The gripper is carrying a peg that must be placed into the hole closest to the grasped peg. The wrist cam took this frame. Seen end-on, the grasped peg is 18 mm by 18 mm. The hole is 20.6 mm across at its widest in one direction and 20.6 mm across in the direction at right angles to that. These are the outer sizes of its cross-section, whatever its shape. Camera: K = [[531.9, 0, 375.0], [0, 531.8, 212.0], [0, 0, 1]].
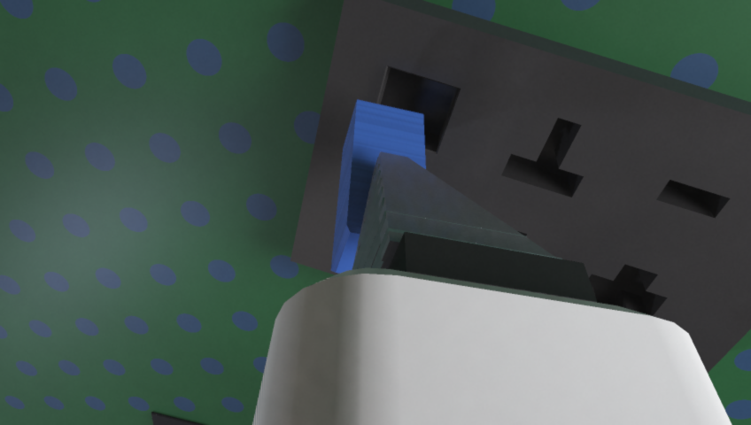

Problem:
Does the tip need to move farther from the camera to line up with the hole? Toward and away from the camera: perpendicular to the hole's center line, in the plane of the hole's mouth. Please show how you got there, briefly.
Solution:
Tip at [381, 129], hole at [412, 111]
Gap along the axis ≈ 10.0 mm
Pushed straight in, it lands at [387, 115]
Its miss has a component of 11.8 px farther from the camera
Scale that way ≈ 3.22 px/mm
Offset = 11.8 / 3.22 = 3.7 mm
Answer: no
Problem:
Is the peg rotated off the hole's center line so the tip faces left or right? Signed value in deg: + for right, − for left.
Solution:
-13
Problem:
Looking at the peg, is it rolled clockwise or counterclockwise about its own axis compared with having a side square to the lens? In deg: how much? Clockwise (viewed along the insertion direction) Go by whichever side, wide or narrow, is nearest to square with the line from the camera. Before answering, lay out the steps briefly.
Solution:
Across its tip, its midline runs from [353, 123] to [409, 135]
Square to the camera, that would run from [352, 128] to [410, 130]
So it's rolled about 13° clockwise
Answer: clockwise, 13°
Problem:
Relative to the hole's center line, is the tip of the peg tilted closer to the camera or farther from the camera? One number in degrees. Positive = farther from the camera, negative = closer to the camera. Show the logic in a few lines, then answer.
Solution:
Tip at [381, 129]
10 mm back along its center line: [381, 154]
If it were straight, that would be at [375, 145]
The difference has a component of 8.1 px farther from the camera
At about 3.39 px/mm, that's 8.1 / 3.39 = 2.4 mm
Its rear end leans asin(2.4 / 10) = 14° that way, so its tip points closer to the camera
Answer: -14
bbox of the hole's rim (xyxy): [370, 67, 458, 152]
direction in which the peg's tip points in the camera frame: [0.03, -0.77, 0.64]
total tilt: 19°
